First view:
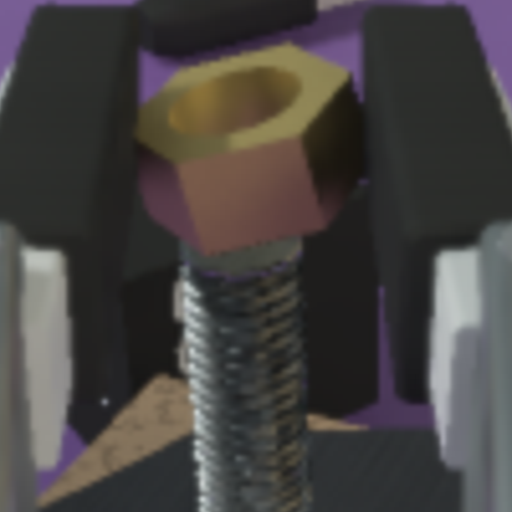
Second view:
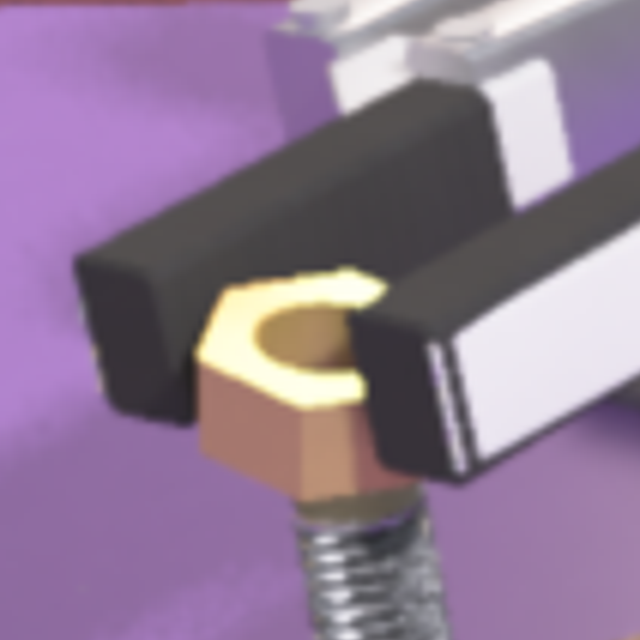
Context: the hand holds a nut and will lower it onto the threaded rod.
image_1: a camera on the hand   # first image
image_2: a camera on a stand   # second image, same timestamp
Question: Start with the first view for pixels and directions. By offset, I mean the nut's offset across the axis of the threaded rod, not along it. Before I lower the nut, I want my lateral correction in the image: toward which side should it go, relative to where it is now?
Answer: The left.
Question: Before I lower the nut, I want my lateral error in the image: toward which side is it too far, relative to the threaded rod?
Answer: The right.
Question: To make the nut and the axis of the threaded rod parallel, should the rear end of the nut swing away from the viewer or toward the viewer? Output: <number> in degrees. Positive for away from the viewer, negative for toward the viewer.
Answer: 1.3
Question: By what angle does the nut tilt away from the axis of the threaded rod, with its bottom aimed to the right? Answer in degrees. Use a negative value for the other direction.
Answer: 11.9
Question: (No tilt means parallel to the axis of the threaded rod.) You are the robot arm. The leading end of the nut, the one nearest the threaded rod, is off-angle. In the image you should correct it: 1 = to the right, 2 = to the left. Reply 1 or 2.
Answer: 2
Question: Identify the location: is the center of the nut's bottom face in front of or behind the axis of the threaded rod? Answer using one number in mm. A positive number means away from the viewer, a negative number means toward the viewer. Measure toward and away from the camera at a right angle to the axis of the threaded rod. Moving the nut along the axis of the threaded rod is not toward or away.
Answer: 0.1
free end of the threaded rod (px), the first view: [240, 241]
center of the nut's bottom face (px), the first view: [262, 192]
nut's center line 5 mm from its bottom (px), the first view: [246, 139]
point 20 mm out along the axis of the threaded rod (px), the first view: [228, 12]
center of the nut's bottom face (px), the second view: [326, 437]
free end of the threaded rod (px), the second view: [357, 495]
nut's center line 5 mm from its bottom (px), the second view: [327, 379]
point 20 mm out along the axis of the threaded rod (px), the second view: [311, 247]
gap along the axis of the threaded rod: 4.4 mm
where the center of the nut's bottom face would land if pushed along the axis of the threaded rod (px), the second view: [336, 490]
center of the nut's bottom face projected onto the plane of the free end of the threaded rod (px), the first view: [264, 239]
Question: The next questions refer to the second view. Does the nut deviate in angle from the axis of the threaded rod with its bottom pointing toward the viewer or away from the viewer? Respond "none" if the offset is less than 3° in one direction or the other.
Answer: away
